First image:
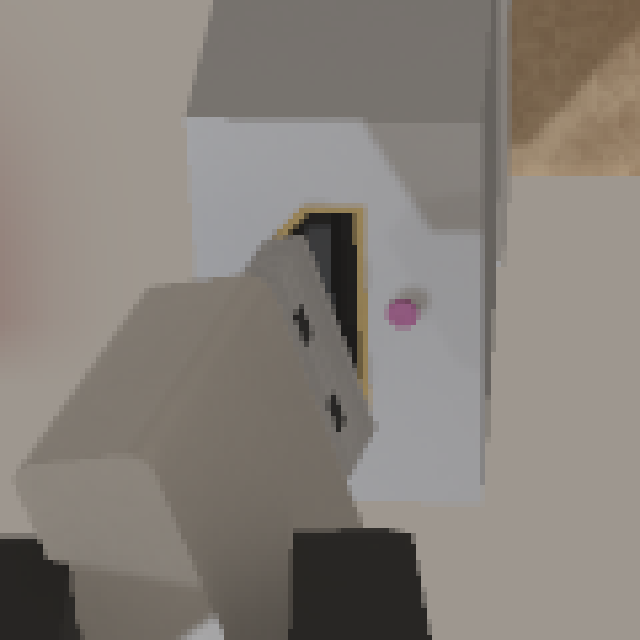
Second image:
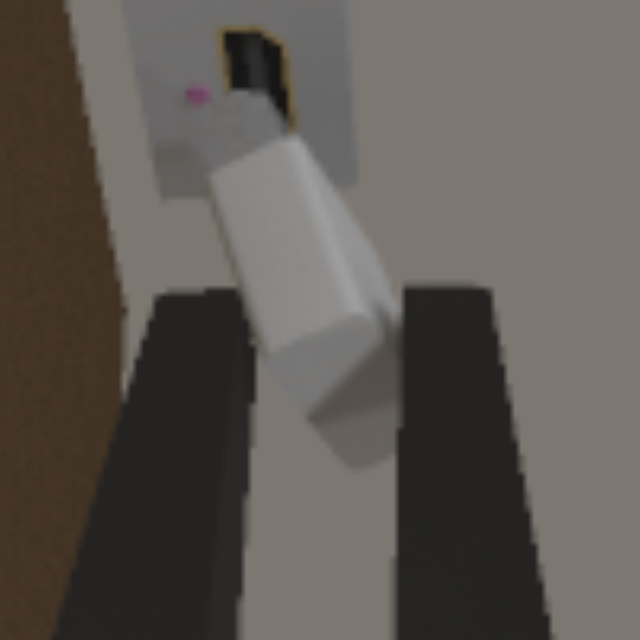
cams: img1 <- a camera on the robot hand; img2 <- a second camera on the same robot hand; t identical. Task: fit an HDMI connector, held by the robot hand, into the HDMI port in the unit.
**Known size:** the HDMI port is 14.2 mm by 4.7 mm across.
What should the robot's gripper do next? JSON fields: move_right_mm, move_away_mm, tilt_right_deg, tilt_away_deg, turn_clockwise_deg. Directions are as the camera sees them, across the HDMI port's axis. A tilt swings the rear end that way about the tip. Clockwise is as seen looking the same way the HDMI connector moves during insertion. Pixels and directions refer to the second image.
{"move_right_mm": -0.3, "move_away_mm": -1.1, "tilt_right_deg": -14, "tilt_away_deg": 1, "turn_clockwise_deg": 17}
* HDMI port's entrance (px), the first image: (320, 309)
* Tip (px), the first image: (309, 334)
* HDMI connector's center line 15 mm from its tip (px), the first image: (223, 475)
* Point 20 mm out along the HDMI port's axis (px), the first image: (290, 503)
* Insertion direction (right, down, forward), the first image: [0.02, -0.57, 0.82]
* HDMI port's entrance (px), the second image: (258, 89)
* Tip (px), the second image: (263, 137)
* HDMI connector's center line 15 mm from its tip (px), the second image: (312, 273)
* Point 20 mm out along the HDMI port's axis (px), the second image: (261, 277)
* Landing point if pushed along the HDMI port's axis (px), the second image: (263, 98)
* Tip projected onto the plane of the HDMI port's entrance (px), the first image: (315, 294)
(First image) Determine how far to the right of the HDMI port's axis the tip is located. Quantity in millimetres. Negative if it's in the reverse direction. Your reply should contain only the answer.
0
